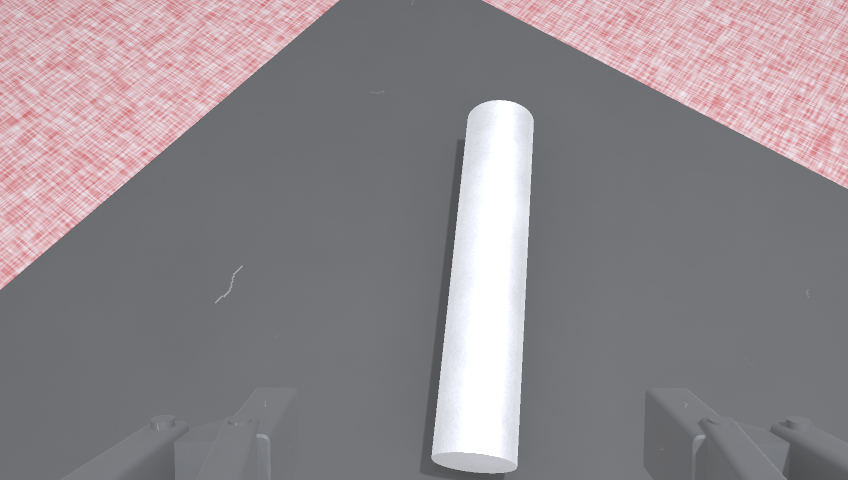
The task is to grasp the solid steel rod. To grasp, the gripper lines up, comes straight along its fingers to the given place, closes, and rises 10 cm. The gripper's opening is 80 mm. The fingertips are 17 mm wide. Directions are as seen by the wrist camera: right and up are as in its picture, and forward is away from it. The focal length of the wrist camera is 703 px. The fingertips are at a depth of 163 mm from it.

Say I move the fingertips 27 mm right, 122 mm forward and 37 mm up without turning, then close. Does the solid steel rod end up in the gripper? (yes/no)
no
